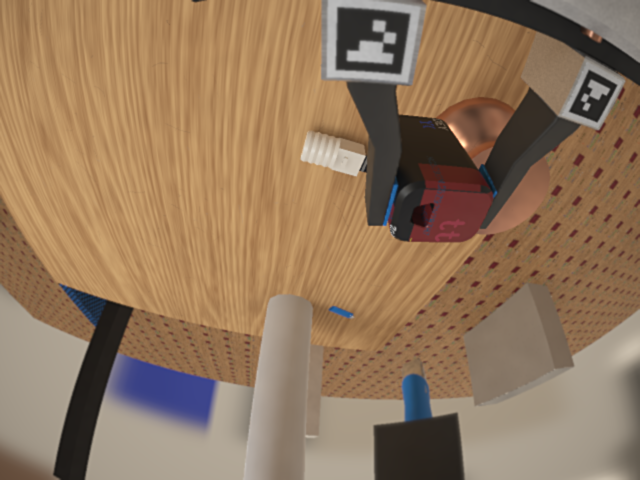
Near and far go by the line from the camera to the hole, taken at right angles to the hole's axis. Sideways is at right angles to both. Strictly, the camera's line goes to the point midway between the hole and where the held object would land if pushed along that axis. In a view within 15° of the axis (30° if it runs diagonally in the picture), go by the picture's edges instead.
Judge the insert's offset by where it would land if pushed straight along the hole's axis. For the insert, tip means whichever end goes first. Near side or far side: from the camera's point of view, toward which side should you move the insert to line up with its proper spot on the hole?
Near side
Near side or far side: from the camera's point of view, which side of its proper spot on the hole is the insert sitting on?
Far side
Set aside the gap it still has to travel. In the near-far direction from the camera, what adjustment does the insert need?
Move it nearer the camera.
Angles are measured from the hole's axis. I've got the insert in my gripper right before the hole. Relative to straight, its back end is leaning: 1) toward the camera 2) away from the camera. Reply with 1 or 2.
1
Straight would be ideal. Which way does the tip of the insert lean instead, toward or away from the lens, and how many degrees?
Away from the lens, 15°
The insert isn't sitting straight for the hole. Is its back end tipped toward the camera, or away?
Toward
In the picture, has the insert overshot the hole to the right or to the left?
It has overshot to the left.
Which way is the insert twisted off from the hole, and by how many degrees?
Counterclockwise, 23°
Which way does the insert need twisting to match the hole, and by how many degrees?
Clockwise, 23°
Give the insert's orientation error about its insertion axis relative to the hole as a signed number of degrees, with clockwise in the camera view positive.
-23°
